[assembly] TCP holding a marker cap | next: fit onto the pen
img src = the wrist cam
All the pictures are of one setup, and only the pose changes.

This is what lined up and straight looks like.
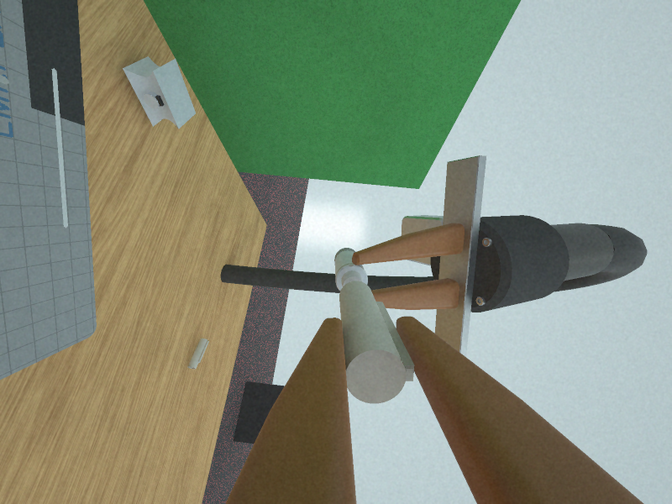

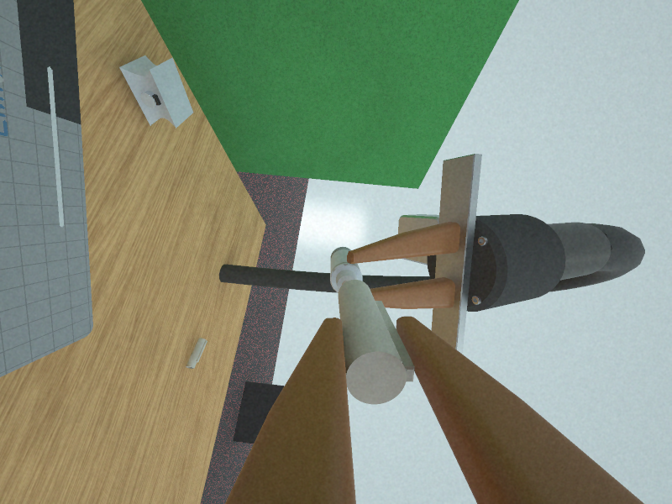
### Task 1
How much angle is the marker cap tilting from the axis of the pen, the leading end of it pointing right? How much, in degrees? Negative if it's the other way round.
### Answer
-1

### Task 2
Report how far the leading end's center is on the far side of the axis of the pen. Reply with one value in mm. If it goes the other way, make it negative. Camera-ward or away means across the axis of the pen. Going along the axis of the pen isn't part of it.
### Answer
0.6
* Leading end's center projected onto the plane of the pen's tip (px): (353, 289)

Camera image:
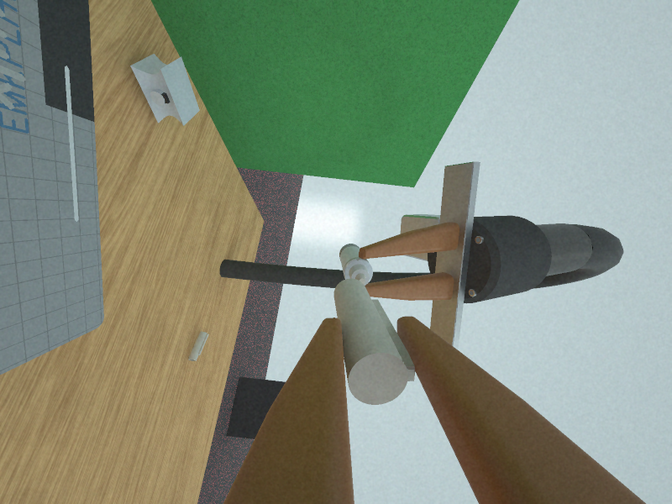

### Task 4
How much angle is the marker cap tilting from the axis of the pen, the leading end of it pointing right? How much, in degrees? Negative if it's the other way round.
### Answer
-2

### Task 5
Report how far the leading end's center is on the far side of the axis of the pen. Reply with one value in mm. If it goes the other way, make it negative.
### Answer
-4.1
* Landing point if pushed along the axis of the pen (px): (346, 278)

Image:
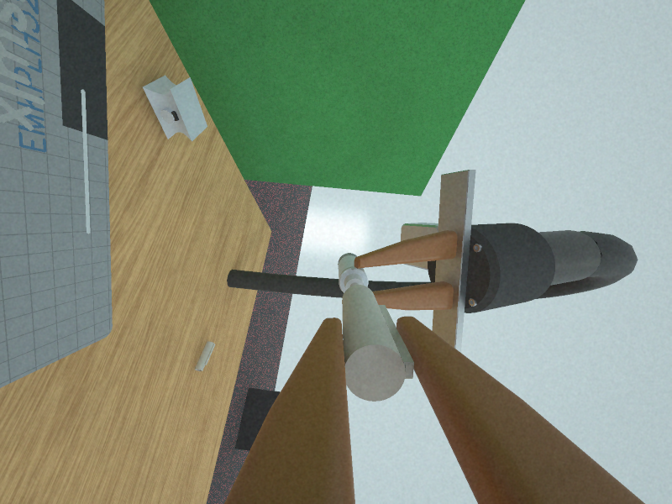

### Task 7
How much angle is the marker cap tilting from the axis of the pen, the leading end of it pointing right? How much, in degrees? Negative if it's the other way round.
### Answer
0

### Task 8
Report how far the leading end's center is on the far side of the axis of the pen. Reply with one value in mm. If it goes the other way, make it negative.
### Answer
-2.5
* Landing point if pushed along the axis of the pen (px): (354, 286)

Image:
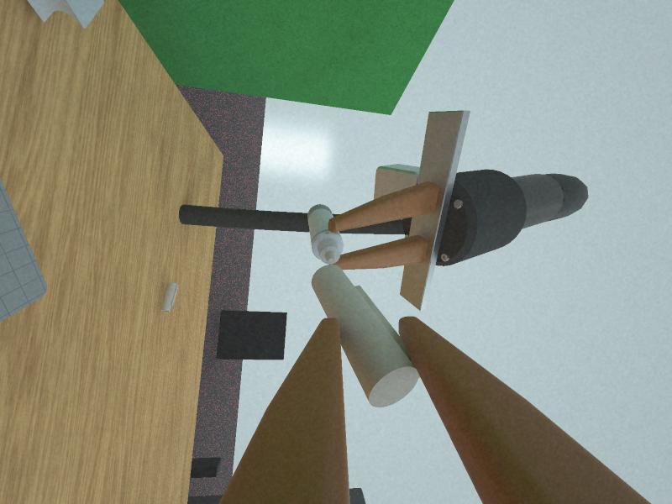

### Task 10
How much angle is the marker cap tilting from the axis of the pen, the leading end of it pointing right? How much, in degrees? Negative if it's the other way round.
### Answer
-12
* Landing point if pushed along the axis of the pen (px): (324, 262)

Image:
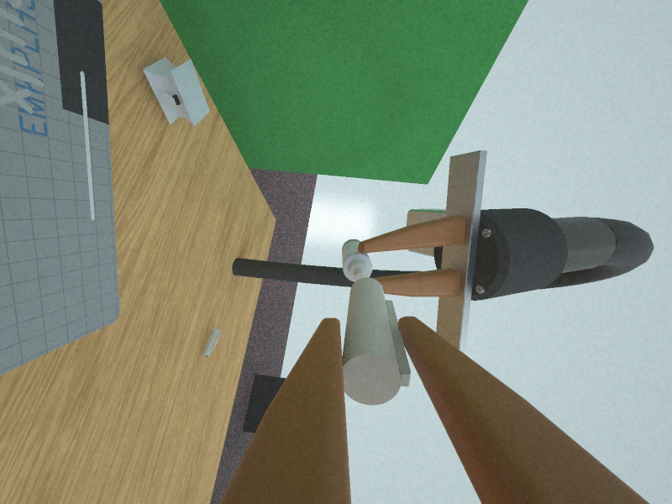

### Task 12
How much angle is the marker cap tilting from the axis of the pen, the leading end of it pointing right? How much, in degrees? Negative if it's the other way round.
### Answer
5

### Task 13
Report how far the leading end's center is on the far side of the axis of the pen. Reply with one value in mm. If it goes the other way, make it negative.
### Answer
2.1
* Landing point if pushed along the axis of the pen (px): (363, 279)
